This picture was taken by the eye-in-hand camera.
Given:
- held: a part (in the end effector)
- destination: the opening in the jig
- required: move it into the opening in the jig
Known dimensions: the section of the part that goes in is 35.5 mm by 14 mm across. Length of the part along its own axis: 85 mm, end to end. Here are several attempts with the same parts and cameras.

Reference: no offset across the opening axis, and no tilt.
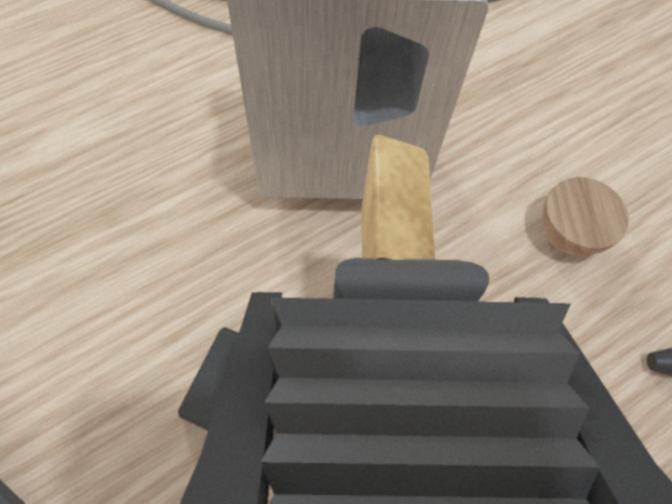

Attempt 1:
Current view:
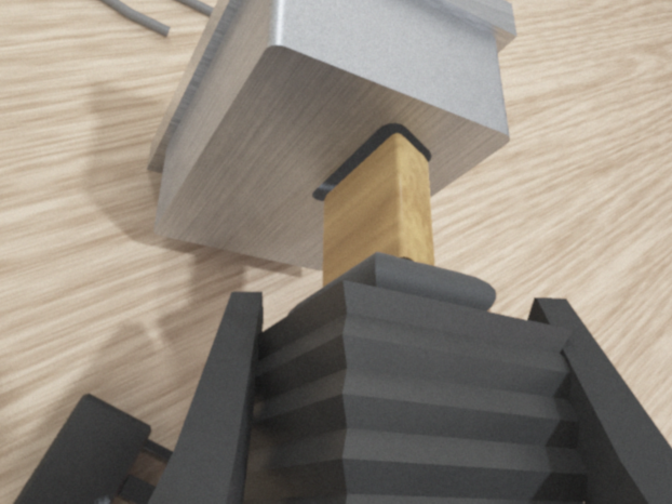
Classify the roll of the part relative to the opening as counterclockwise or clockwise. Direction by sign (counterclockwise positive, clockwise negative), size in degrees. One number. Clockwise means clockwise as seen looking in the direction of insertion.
0
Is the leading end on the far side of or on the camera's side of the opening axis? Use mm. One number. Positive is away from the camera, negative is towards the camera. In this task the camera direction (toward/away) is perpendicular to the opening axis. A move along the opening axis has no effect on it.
0
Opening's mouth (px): (374, 172)
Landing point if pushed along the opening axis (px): (378, 171)
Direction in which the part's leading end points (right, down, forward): [0.01, -0.90, 0.43]

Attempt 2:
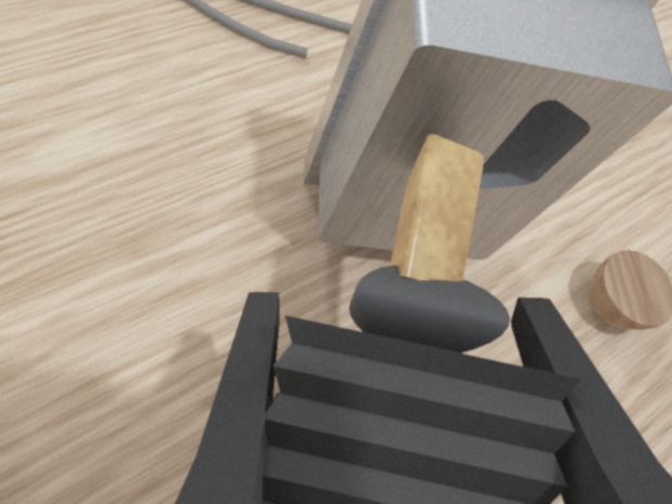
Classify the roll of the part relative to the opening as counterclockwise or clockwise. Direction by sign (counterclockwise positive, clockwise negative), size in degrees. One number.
12
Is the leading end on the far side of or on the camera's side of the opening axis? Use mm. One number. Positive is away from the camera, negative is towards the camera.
-13
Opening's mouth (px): (529, 153)
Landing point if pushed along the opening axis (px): (442, 138)
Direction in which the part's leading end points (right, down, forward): [0.21, -0.96, 0.17]

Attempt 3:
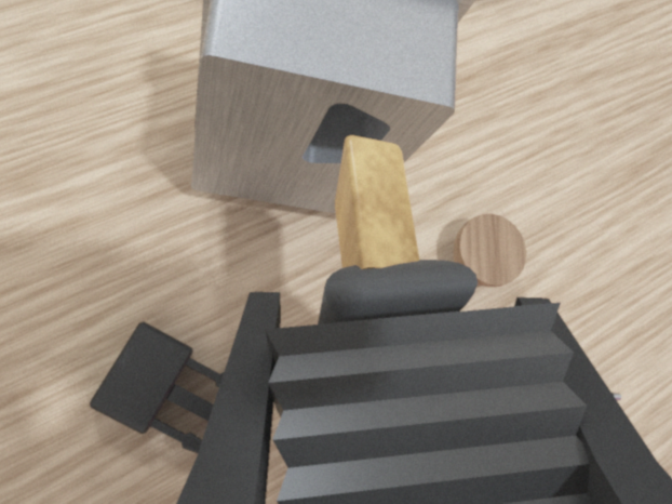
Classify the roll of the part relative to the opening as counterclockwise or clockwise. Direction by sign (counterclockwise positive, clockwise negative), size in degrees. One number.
11
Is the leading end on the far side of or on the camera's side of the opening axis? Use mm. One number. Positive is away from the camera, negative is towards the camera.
-15
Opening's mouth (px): (346, 140)
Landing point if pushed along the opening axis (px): (370, 116)
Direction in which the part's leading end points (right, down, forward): [-0.11, -0.93, 0.34]

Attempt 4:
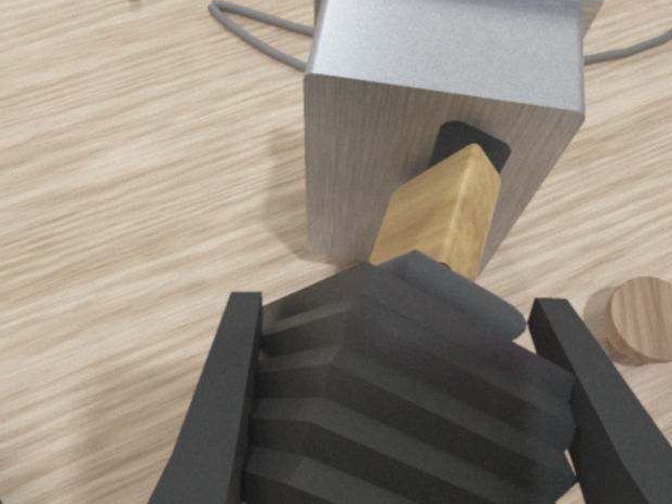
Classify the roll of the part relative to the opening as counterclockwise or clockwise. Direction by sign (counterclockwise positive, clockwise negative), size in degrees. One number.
-26
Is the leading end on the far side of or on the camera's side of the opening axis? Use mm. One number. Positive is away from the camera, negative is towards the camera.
-1
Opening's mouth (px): (462, 171)
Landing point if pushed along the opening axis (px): (452, 168)
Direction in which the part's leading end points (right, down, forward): [0.33, -0.86, 0.40]

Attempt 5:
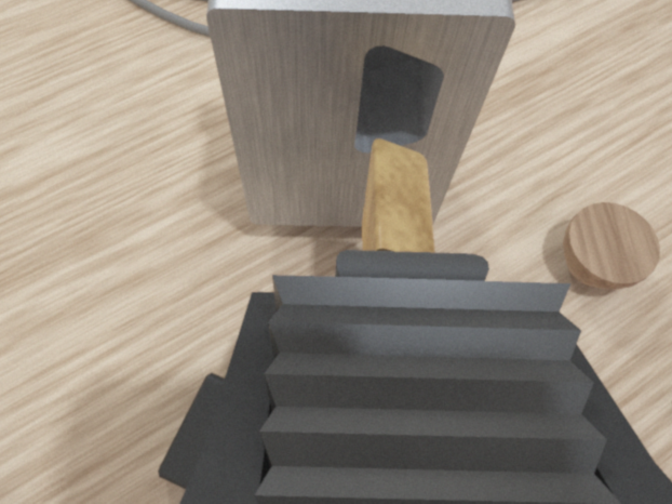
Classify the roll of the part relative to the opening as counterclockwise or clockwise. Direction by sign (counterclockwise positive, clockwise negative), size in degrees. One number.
0
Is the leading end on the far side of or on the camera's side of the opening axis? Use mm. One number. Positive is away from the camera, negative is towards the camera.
18
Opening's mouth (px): (397, 106)
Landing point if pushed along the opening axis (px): (391, 150)
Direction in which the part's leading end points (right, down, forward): [0.02, -0.85, 0.53]

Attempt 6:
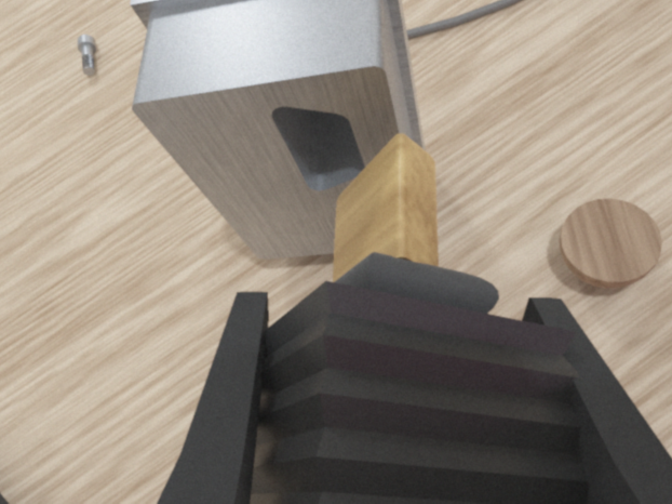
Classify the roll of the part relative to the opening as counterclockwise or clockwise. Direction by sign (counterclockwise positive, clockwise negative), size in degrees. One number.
-37
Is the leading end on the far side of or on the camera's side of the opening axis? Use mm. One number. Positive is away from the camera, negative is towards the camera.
-2
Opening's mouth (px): (324, 150)
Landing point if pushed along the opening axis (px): (387, 144)
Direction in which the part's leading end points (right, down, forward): [0.05, -0.91, 0.42]

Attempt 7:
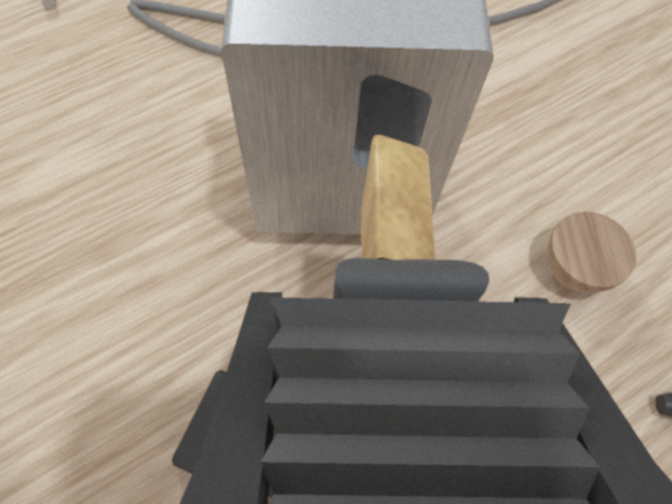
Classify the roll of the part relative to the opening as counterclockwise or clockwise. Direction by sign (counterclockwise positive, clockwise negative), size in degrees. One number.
0
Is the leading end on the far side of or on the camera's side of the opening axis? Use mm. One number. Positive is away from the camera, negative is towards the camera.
0
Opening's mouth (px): (390, 126)
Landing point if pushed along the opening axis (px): (391, 126)
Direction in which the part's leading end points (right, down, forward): [0.01, -0.90, 0.43]
